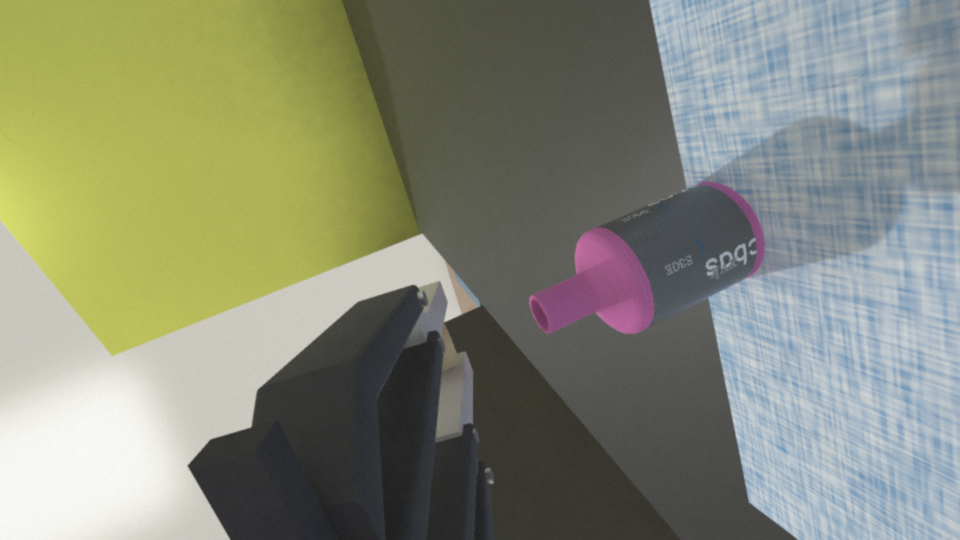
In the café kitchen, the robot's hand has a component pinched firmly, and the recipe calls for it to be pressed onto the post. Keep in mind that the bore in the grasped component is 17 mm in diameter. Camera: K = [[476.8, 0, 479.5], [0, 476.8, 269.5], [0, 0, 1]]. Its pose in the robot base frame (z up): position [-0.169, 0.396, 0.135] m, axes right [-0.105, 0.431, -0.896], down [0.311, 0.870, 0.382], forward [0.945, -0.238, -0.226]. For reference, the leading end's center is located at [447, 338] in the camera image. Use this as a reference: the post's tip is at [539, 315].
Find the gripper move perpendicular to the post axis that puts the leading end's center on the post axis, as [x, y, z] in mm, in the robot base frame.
[-16.5, 8.5, 0.0]

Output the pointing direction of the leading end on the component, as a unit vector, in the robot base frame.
[0.01, 0.01, -1.00]

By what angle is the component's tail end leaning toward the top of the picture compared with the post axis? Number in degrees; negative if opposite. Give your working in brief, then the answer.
Leading end at [447, 338]
10 mm back along its center line: [423, 348]
If it were straight, that would be at [423, 349]
The difference has a component of 0.3 px toward the top of the picture
At about 2.66 px/mm, that's 0.3 / 2.66 = 0.1 mm
Its tail end leans asin(0.1 / 10) = 1° that way, so its leading end points toward the bottom of the picture
Final answer: 1

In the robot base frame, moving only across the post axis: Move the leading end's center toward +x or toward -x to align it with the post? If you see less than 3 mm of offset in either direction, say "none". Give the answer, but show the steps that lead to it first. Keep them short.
Move toward the bottom of the picture ≈ 6.4 mm, along [0.13, 0.99, 0.00]
Move away from the viewer ≈ -17.5 mm, along [0.99, -0.13, 0.00]
x: 6.4 × 0.13 + -17.5 × 0.99 = -16.5 mm
Final answer: -x

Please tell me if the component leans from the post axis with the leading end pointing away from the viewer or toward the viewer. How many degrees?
away, 1°

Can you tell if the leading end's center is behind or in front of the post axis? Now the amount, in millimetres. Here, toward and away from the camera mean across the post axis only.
behind, 17.5 mm

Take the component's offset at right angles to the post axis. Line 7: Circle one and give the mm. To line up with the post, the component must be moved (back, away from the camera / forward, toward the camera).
Forward, toward the camera, 17.5 mm

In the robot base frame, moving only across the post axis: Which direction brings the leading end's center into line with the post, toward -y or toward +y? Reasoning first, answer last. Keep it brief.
Move toward the bottom of the picture ≈ 6.4 mm, along [0.13, 0.99, 0.00]
Move away from the viewer ≈ -17.5 mm, along [0.99, -0.13, 0.00]
y: 6.4 × 0.99 + -17.5 × -0.13 = 8.6 mm
Final answer: +y
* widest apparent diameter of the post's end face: 42 px
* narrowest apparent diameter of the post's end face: 12 px
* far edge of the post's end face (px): [533, 317]
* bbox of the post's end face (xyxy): [529, 295, 550, 334]
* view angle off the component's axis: 83°
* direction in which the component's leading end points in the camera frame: [0.90, -0.37, 0.23]
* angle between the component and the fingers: 71°
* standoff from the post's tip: 31.8 mm
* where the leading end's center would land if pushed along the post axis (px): [520, 305]
